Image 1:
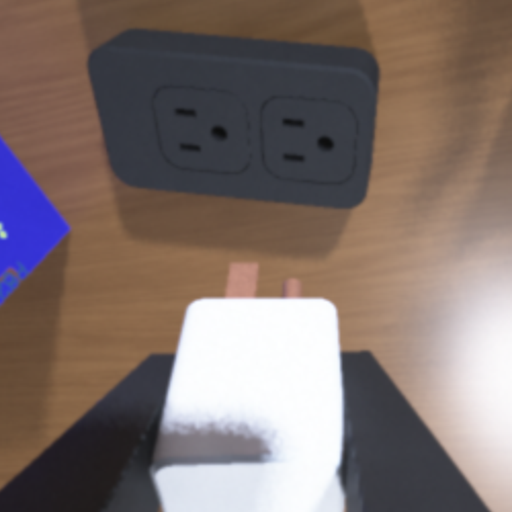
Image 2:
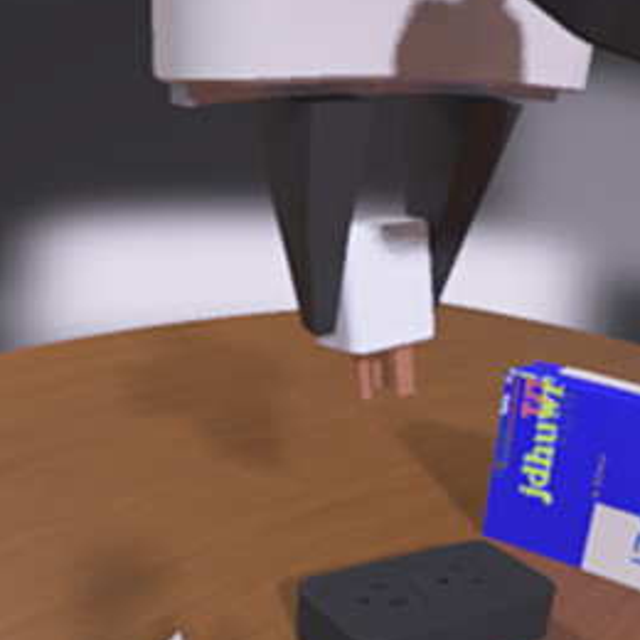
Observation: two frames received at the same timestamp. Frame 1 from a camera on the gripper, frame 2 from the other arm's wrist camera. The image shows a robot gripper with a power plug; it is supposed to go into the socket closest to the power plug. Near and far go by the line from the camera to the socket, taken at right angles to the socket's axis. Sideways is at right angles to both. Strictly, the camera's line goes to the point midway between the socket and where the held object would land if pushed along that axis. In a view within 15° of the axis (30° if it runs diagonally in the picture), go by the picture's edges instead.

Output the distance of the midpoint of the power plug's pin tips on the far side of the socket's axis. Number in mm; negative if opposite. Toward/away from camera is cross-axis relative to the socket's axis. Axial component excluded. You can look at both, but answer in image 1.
+2.9

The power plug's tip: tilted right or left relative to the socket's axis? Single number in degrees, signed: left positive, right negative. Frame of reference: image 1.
+10

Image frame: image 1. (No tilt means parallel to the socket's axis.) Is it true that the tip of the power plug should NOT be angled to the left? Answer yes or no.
yes
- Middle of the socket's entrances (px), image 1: (308, 142)
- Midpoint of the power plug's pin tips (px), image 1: (268, 284)
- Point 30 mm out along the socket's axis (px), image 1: (291, 184)
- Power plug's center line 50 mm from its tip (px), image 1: (255, 470)
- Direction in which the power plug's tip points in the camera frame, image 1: [-0.07, -0.64, 0.76]
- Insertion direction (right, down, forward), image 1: [0.11, -0.62, 0.78]
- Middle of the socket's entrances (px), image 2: (376, 597)
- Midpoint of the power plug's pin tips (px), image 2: (380, 395)
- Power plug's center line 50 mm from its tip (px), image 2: (366, 241)
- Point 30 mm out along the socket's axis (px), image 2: (383, 520)
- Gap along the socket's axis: 73.1 mm
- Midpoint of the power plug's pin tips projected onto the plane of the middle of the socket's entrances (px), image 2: (364, 593)
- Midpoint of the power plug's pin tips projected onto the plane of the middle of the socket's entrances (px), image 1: (315, 153)
